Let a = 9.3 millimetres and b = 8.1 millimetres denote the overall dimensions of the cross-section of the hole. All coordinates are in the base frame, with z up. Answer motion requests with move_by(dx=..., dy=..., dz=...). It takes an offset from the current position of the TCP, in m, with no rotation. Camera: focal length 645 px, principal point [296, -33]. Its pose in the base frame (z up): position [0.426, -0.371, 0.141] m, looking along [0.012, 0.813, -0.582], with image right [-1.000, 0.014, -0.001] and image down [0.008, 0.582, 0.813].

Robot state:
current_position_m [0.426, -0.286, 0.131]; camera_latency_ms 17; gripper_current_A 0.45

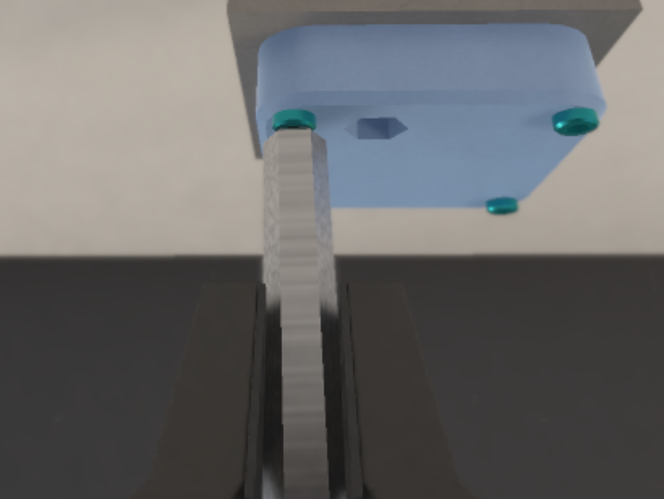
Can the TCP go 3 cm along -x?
move_by(dx=-0.030, dy=0.000, dz=0.000)

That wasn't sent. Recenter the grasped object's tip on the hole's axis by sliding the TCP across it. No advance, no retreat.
move_by(dx=-0.011, dy=0.003, dz=0.000)
